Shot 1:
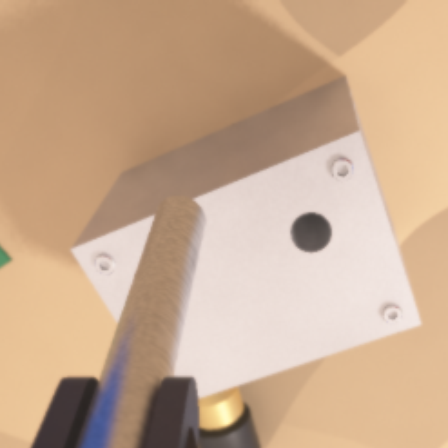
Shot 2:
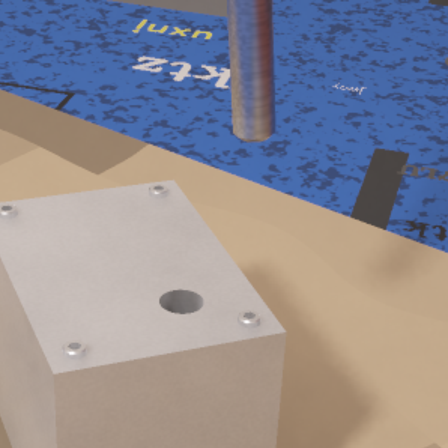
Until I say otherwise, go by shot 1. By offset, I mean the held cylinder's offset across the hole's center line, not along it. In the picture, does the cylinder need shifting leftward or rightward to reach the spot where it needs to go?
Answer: It needs shifting rightward.

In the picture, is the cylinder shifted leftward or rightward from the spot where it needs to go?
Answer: It's shifted leftward.

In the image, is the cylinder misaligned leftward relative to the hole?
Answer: Yes

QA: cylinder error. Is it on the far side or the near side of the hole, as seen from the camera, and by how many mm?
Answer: Near side, 8.8 mm

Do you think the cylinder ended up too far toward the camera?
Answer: Yes

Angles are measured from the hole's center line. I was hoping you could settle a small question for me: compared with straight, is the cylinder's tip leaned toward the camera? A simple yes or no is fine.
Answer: Yes
